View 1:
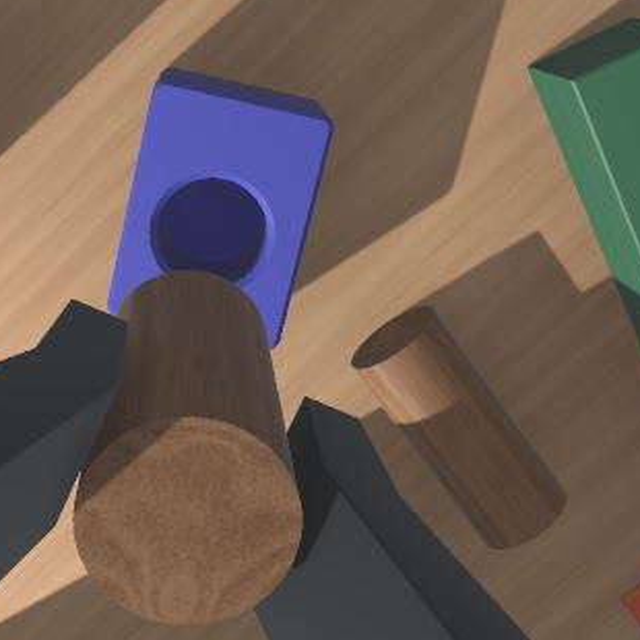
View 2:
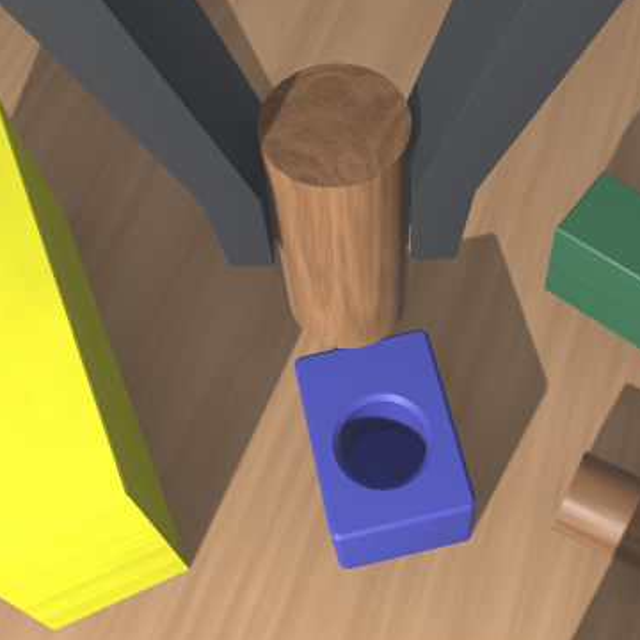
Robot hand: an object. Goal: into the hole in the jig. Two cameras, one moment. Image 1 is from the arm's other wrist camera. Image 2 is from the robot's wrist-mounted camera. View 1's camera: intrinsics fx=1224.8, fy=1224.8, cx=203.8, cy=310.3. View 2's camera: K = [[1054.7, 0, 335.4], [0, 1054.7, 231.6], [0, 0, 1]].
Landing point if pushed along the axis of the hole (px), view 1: (197, 228)
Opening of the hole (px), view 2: (382, 440)
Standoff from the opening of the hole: 86.1 mm
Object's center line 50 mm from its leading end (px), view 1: (187, 491)
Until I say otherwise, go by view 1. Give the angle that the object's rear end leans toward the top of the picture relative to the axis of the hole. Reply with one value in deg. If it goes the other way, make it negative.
-1
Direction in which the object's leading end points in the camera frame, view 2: [0.05, 0.51, 0.86]
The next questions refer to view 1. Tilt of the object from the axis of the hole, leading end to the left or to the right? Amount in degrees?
Left, 1 degree
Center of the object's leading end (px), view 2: (348, 294)
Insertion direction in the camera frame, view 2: [0.08, 0.51, 0.86]
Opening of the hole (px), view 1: (212, 234)
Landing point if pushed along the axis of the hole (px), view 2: (369, 441)
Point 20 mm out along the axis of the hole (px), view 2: (379, 413)
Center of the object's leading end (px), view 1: (187, 347)
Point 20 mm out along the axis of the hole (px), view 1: (211, 255)
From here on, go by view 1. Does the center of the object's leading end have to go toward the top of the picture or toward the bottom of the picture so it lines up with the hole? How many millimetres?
Down, 1.4 mm
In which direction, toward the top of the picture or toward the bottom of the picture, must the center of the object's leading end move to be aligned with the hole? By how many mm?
Down, 1.4 mm
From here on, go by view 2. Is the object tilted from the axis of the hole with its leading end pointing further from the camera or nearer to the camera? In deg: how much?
Further, 1 degree
